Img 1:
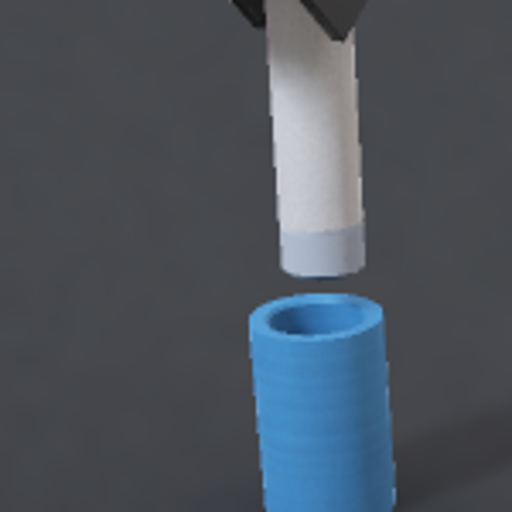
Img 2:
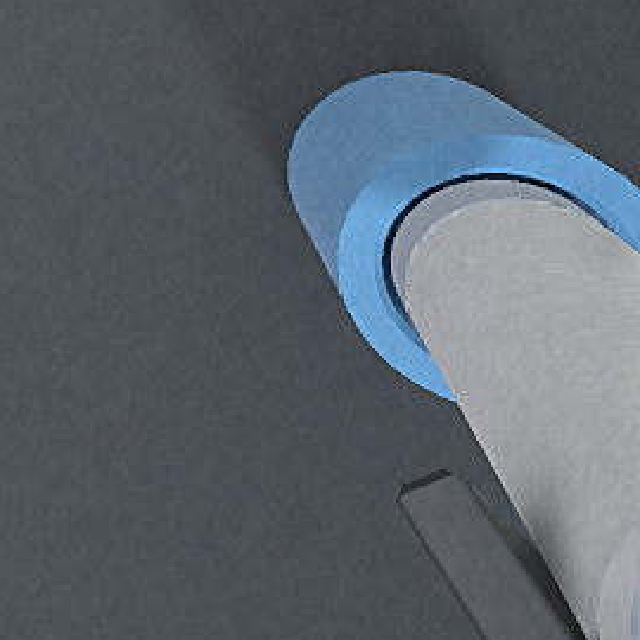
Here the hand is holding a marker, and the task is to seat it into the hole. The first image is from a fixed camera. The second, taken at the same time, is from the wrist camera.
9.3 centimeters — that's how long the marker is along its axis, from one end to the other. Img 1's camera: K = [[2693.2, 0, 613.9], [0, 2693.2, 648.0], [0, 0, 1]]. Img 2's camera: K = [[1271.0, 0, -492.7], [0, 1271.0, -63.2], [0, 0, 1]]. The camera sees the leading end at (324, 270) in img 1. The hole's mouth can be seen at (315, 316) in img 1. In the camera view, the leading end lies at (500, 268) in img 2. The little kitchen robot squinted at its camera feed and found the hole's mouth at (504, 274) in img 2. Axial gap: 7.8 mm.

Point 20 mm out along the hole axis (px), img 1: (307, 209)
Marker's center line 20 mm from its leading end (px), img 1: (317, 160)
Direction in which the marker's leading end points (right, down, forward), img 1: [0.01, 0.91, 0.42]
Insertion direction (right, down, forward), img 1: [0.02, 0.88, 0.47]
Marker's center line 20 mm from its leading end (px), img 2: (566, 345)
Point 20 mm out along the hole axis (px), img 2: (581, 356)
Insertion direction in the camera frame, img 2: [0.43, -0.05, 0.90]
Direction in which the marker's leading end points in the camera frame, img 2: [0.47, -0.03, 0.88]
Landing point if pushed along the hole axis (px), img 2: (475, 243)
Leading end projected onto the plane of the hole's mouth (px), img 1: (327, 311)

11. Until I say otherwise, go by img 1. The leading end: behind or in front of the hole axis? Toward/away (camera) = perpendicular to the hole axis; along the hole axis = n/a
Behind

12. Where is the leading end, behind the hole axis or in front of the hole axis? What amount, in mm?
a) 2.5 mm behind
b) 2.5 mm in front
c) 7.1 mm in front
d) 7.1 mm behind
a

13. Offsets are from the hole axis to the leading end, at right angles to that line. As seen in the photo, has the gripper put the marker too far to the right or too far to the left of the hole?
It has put it too far to the right.

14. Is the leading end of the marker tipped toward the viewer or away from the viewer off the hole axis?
Toward

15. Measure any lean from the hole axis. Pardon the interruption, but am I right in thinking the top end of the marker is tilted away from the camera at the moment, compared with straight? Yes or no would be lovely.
Yes

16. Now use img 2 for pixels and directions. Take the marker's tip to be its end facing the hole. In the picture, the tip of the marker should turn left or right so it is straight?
left

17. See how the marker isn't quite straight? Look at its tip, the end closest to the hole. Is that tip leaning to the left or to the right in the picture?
Right
